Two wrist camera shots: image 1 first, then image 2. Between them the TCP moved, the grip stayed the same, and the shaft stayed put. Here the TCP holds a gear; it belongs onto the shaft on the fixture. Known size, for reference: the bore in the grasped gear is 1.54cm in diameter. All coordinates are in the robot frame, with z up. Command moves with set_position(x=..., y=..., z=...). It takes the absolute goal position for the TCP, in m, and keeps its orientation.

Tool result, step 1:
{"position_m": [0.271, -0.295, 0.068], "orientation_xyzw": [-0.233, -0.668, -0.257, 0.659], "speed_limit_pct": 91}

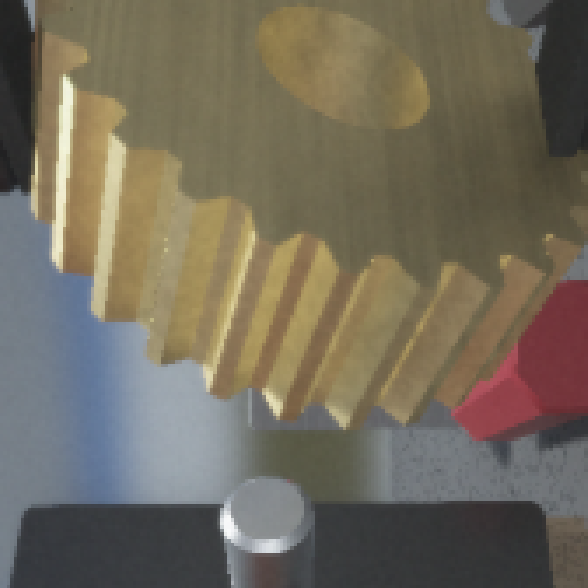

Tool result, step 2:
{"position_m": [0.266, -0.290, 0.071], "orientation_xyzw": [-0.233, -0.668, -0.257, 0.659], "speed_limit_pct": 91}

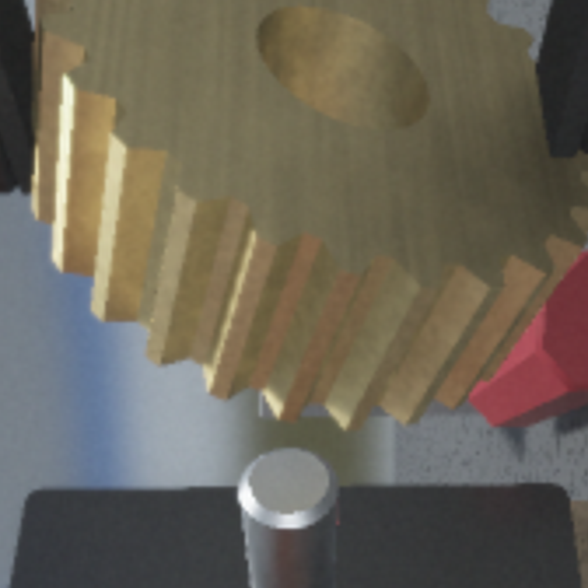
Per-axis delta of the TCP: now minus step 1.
[-0.005, 0.005, 0.003]

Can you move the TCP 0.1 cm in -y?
set_position(x=0.266, y=-0.291, z=0.071)

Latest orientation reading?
[-0.233, -0.668, -0.257, 0.659]
